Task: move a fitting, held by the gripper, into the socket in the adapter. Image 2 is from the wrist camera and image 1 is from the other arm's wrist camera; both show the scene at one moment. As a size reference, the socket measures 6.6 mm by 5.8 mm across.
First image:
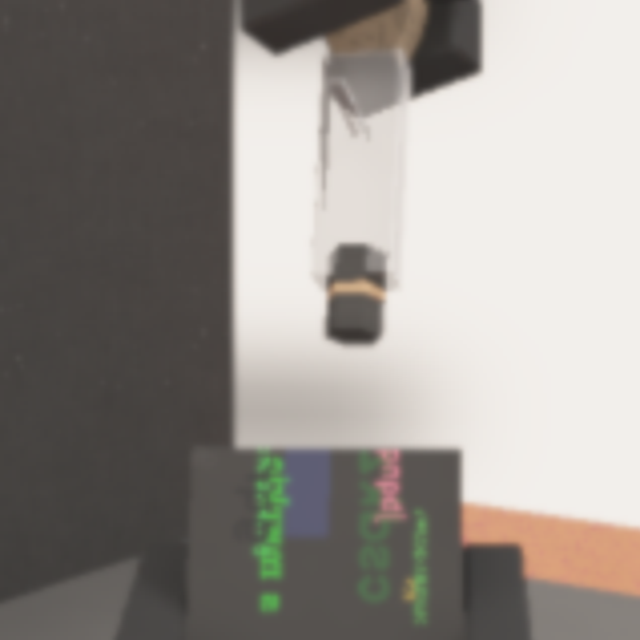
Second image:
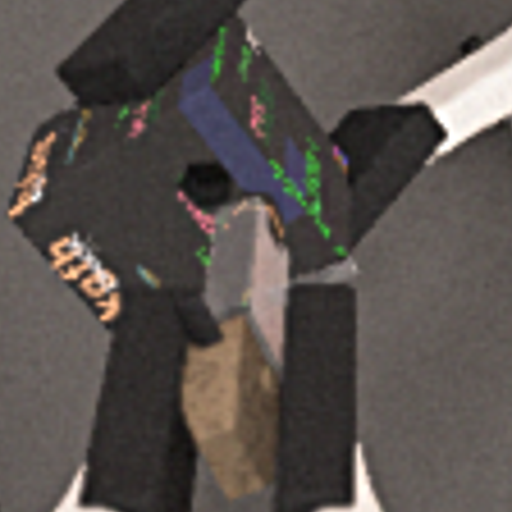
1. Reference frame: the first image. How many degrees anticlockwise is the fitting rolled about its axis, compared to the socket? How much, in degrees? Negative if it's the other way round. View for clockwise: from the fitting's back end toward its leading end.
-10
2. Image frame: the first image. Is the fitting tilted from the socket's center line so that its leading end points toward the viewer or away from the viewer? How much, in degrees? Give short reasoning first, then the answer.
Leading end at [353, 337]
30 mm back along its center line: [367, 66]
If it were straight, that would be at [356, 69]
The difference has a component of 3.6 px toward the viewer
At about 5.22 px/mm, that's 3.6 / 5.22 = 0.7 mm
Its back end leans asin(0.7 / 30) = 1° that way, so its leading end points away from the viewer
Answer: 1° away
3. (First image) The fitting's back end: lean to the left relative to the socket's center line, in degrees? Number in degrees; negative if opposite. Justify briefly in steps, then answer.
Leading end at [353, 337]
30 mm back along its center line: [367, 66]
If it were straight, that would be at [356, 69]
The difference has a component of 10.2 px to the right
At about 9.47 px/mm, that's 10.2 / 9.47 = 1.1 mm
Its back end leans asin(1.1 / 30) = 2° that way, so its leading end points to the left
Answer: -2
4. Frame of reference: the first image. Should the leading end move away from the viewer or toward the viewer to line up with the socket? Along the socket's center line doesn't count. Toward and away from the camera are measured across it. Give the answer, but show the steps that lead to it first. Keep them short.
The first image: leading end at [353, 337], socket at [366, 471]
The second image: leading end at [255, 213], socket at [207, 186]
Let g be the gap along the axis, d the offset away from the first image's camera, and s the offset to the right in the first image
s ≈ -1.5 mm
In the first image it looks 13.5 mm out along the axis: 0.96 g - 0.29 d = 13.5
In the second image it looks 2.2 mm out along the axis: 0.46 g + 0.64 d - 0.62 s = 2.2
Solving: g = 12.0 mm, d = -6.7 mm
Answer: Away
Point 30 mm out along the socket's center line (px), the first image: [369, 204]
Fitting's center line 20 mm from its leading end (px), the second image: [246, 299]
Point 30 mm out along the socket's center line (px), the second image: [189, 319]
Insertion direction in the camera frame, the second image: [-0.03, -0.55, 0.83]
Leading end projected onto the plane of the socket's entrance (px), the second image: [259, 164]
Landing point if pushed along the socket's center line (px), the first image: [352, 452]
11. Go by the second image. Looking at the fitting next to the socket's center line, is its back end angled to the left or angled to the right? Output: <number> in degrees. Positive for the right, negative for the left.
0
